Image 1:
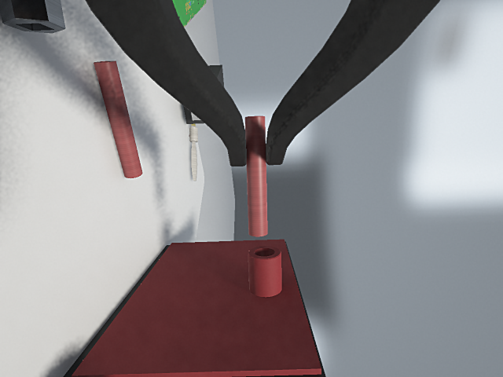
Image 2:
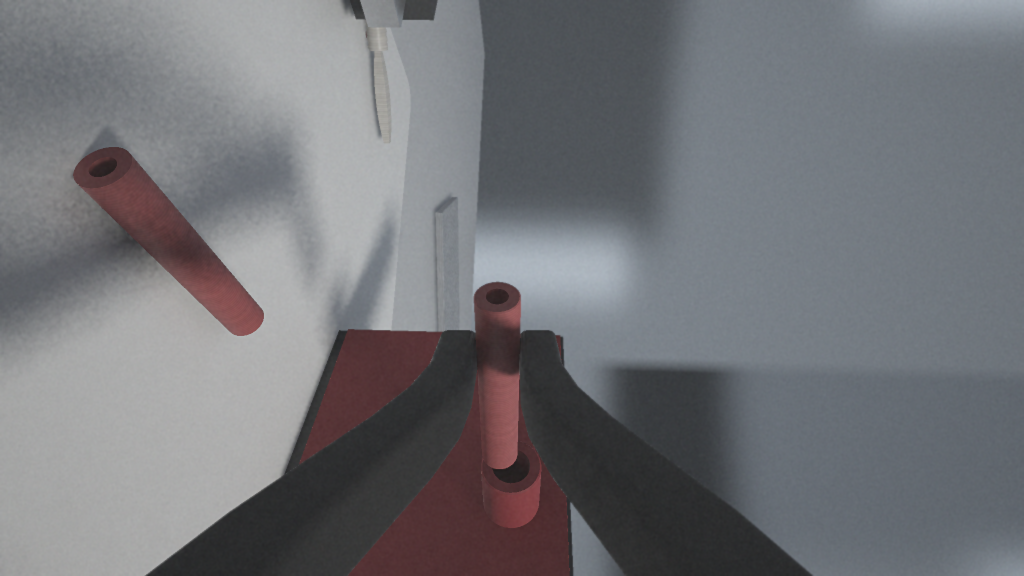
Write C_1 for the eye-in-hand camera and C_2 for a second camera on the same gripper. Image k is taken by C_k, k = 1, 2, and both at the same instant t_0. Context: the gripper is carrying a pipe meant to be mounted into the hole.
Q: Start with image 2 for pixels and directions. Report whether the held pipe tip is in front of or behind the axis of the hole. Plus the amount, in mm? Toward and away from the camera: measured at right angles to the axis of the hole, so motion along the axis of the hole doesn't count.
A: 2.6 mm in front
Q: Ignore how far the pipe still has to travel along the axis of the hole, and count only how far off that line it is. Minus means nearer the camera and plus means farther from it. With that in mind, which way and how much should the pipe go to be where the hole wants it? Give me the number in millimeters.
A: +2.6 mm
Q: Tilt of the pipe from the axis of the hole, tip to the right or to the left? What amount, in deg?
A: 0 degrees
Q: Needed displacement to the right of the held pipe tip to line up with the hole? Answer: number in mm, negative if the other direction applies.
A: 2.9
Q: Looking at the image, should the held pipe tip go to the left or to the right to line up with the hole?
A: right
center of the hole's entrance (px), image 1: (264, 252)
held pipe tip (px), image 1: (258, 233)
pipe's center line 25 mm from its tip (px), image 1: (256, 180)
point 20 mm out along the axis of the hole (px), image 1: (263, 212)
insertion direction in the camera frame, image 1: [0.04, 0.98, 0.18]
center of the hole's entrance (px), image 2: (511, 465)
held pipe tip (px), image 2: (499, 452)
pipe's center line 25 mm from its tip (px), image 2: (498, 390)
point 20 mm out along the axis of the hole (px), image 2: (511, 421)
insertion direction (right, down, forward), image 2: [0.00, 0.75, 0.67]
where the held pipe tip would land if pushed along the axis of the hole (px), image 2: (500, 474)
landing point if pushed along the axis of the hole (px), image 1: (258, 254)
